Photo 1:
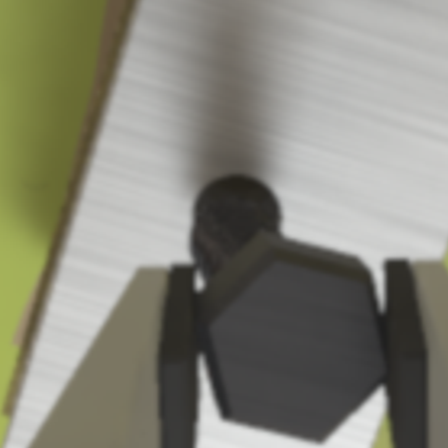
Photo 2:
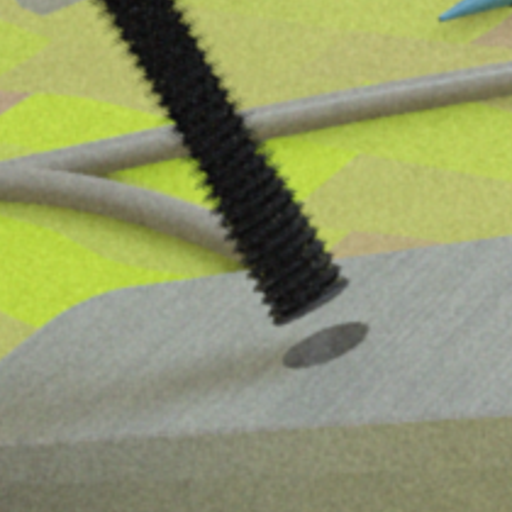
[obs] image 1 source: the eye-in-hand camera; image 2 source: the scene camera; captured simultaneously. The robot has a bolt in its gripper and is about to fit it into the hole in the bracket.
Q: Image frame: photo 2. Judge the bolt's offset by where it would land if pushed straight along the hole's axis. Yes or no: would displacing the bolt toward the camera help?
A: No
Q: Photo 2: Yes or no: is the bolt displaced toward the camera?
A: Yes
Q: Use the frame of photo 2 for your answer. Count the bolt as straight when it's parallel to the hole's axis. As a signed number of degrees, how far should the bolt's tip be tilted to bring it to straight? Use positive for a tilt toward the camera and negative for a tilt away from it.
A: -11.0°
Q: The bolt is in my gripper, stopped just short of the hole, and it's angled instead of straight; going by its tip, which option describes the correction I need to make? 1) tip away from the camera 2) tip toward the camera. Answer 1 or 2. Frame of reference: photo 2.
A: 1
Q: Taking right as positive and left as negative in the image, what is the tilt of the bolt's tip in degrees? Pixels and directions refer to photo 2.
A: 6.9°
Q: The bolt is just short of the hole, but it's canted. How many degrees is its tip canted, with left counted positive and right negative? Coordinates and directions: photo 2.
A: -6.9°
